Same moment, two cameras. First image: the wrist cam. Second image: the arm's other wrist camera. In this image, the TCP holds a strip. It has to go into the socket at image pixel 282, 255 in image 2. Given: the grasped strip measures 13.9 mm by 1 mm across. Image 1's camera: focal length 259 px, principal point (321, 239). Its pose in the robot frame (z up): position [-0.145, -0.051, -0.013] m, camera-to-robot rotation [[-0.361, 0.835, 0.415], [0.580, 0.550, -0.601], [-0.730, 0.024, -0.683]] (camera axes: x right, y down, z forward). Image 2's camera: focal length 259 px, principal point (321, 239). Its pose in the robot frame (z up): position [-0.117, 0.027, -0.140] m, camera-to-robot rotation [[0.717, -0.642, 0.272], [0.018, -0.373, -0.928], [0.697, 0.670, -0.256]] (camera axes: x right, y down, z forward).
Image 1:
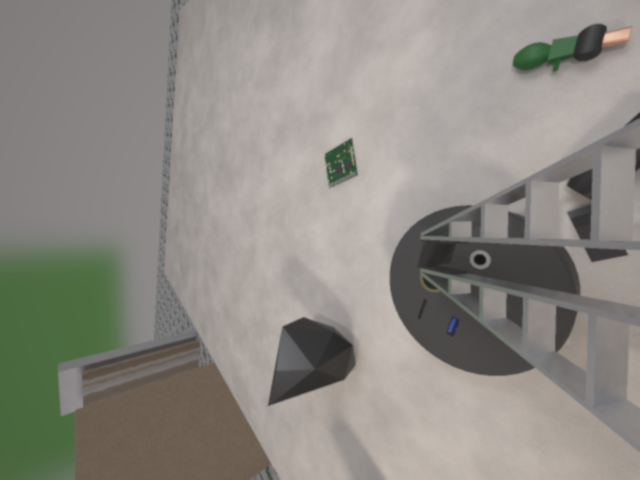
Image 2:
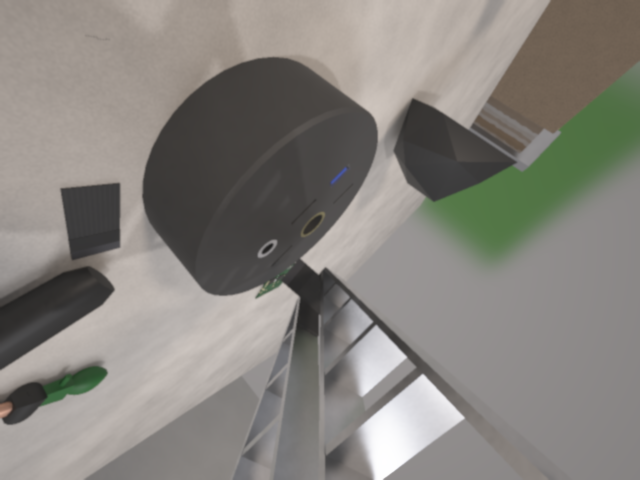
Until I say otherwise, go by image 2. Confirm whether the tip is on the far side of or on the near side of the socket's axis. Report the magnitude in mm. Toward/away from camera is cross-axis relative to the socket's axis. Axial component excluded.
9 mm to the near side
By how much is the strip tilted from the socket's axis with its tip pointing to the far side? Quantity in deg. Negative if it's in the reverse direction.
-9
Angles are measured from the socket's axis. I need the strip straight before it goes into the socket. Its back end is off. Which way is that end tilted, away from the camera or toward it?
Away from the camera.
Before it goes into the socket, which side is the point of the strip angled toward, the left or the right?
It's angled toward the left.
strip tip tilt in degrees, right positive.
-5
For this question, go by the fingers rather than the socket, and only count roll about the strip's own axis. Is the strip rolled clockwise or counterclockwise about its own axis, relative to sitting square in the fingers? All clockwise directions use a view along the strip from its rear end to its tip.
clockwise
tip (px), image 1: (452, 252)
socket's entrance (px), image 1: (444, 246)
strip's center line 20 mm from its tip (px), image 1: (431, 254)
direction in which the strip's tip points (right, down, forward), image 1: [0.84, -0.03, 0.54]
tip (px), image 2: (290, 269)
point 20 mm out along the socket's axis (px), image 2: (308, 283)
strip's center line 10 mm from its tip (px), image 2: (305, 282)
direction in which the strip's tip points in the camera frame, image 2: [-0.76, -0.64, 0.08]
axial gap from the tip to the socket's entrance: 11 mm
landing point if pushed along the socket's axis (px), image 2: (275, 253)
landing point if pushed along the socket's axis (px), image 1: (459, 251)
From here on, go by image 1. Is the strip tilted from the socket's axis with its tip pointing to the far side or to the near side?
near side
